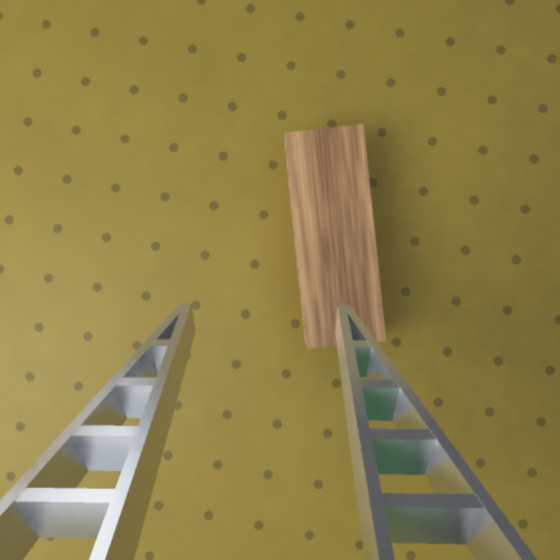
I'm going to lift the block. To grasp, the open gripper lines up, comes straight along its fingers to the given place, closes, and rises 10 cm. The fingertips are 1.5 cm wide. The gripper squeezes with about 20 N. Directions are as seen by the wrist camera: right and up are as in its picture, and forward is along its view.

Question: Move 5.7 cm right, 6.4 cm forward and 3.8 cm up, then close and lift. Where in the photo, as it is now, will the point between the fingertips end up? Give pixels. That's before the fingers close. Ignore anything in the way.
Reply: [368, 241]

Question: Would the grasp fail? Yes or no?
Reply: Yes
